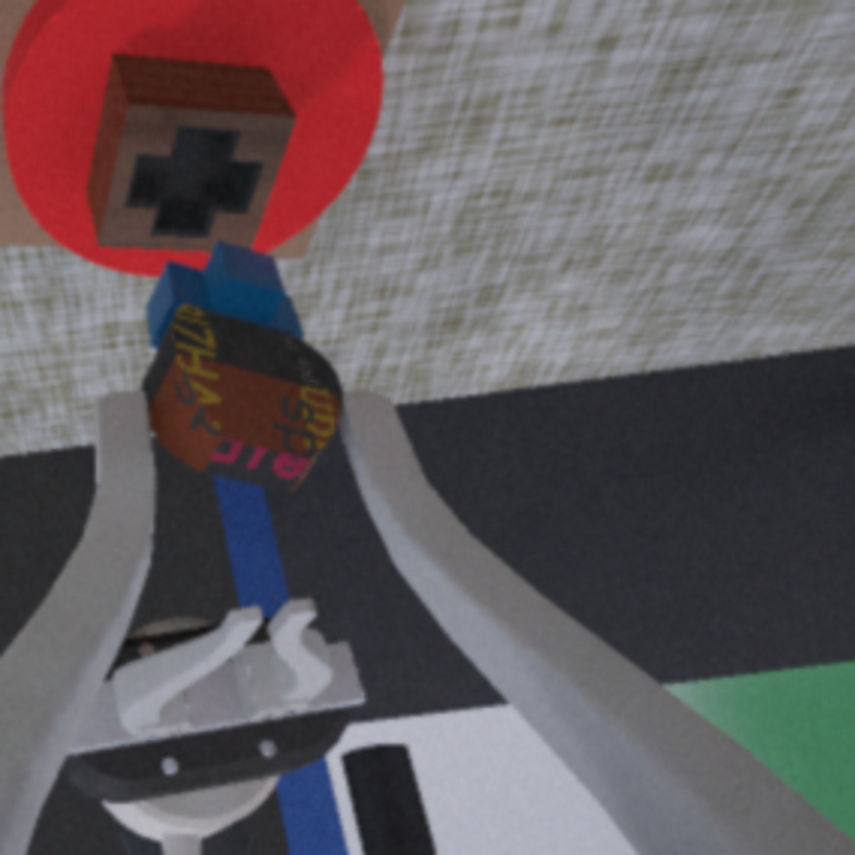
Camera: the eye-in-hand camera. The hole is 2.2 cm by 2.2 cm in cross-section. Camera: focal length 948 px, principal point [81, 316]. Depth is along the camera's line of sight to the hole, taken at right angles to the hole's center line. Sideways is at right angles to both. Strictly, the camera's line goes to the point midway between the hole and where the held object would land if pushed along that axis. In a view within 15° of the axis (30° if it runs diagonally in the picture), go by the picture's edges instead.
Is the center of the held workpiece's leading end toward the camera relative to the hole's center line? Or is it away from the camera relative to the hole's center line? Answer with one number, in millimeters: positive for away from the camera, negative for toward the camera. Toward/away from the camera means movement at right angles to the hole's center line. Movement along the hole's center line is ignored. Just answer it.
2

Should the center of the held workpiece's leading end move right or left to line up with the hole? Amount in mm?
3 mm right

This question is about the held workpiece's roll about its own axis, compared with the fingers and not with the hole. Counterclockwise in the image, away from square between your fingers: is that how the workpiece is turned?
No

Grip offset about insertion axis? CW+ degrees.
+18°

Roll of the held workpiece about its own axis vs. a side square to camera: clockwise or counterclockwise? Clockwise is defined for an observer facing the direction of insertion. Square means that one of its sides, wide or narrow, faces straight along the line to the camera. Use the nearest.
clockwise

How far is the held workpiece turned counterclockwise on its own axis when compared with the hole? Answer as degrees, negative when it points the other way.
-10

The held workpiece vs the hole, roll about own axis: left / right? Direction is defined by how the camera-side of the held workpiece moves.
right

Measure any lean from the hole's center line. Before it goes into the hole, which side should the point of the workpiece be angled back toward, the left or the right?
It should be angled back toward the left.

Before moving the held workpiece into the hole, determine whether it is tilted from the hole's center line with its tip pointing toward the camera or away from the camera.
away

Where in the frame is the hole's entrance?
[193, 184]

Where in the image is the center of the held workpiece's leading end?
[217, 298]

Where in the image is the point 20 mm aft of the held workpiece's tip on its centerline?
[235, 376]

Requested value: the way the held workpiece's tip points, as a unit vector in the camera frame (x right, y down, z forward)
[-0.02, -0.58, 0.81]

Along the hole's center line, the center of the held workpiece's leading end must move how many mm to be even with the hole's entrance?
29 mm

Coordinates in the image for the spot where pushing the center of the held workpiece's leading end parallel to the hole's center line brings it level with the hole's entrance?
[181, 197]

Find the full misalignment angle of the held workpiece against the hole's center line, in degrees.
9
